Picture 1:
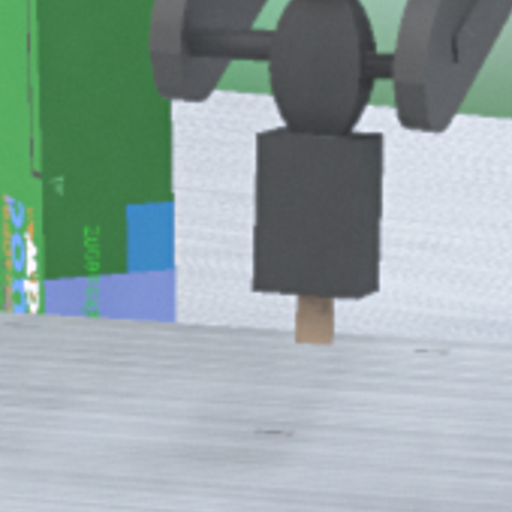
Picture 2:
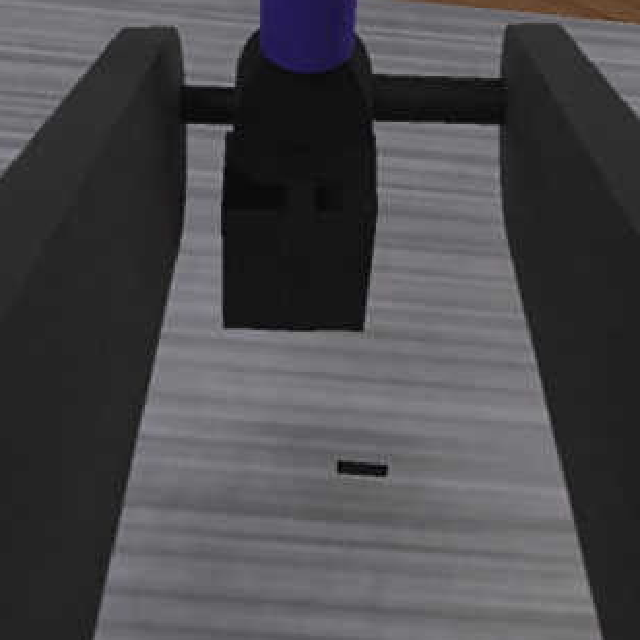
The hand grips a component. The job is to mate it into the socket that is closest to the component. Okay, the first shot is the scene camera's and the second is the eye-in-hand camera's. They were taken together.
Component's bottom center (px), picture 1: (314,343)
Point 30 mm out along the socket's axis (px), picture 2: (404,238)
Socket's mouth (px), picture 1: (274,432)
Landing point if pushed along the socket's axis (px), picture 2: (285,399)
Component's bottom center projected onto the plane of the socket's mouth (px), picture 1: (315,449)
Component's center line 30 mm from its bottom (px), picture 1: (324,25)

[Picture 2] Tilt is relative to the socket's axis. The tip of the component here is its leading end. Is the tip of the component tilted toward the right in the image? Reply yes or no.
yes

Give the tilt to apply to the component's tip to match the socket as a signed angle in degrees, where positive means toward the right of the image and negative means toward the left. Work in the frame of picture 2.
-2°
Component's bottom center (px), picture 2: (292,328)
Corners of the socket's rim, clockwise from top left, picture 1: (252,432), (257,429), (296,432), (291,434)
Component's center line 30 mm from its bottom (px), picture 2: (305,72)
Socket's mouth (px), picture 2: (362,468)
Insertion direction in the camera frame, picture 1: [0.02, 0.97, 0.24]
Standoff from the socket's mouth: 10.2 mm

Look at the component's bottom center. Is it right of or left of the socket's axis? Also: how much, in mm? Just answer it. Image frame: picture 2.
Left, 7.0 mm

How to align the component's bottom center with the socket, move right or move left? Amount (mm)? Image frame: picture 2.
Right, 7.0 mm

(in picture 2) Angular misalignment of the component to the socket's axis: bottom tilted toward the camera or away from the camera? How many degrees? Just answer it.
Away, 3°
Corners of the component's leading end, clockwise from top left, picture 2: (269,324), (315,325), (315,332), (269,331)

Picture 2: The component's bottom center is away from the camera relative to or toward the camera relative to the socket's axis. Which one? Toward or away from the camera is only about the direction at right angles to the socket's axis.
Away
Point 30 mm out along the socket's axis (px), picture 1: (269,124)

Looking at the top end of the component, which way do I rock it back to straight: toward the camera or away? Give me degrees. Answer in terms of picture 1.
Toward the camera, 2°

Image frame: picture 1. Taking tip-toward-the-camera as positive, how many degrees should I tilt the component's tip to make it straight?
-2 degrees
